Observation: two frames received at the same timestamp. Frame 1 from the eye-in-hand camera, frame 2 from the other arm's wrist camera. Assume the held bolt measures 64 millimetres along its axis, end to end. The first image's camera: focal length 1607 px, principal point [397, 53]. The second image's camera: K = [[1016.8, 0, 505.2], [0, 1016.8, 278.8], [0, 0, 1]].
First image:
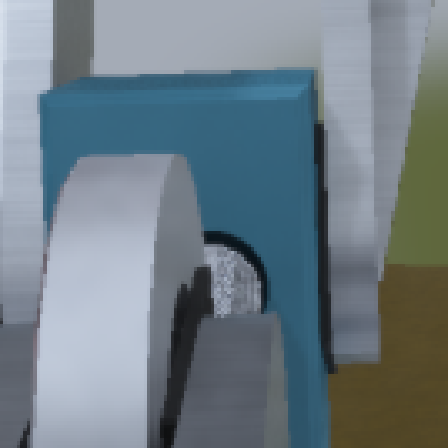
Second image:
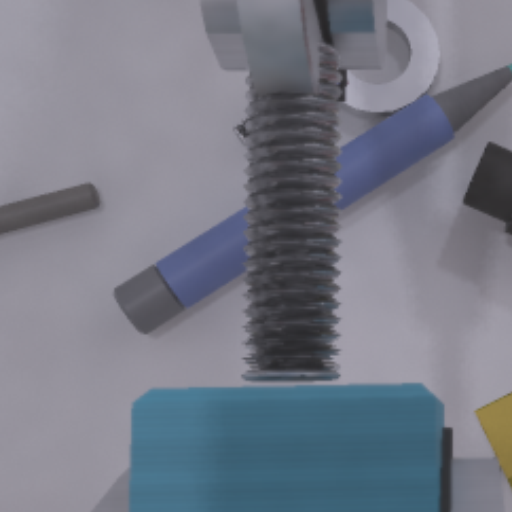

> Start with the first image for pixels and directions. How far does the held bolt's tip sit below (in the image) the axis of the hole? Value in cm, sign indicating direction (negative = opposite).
0.04

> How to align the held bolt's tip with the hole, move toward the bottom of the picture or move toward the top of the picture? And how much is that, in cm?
Up, 0.04 cm
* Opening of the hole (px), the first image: [208, 289]
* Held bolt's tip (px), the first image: [207, 296]
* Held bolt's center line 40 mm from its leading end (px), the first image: [151, 420]
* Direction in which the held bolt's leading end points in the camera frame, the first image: [-0.03, -0.05, 1.00]
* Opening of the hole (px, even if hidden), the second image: [291, 392]
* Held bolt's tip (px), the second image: [291, 380]
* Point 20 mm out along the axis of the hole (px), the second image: [292, 195]
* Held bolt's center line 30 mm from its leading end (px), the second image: [293, 91]
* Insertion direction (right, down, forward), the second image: [0.02, 0.99, -0.14]
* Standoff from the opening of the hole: 0.12 cm
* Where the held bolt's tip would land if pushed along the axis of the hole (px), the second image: [291, 392]
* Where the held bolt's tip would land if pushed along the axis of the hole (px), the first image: [209, 293]

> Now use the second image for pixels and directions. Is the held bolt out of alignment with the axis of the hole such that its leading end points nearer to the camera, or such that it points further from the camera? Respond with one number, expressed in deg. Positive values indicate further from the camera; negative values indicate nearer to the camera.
0

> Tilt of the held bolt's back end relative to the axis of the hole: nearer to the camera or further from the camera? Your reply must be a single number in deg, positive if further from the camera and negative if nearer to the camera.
0
